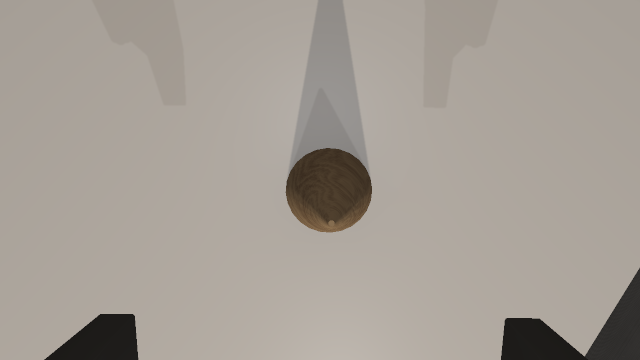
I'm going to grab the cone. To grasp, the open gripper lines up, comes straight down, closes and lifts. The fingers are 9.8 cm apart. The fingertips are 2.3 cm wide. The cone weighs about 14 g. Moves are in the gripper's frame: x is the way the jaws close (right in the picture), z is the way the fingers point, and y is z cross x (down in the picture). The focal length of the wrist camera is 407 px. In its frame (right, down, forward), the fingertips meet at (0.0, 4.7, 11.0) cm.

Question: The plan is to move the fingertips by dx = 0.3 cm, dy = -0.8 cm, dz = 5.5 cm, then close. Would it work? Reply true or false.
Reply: false
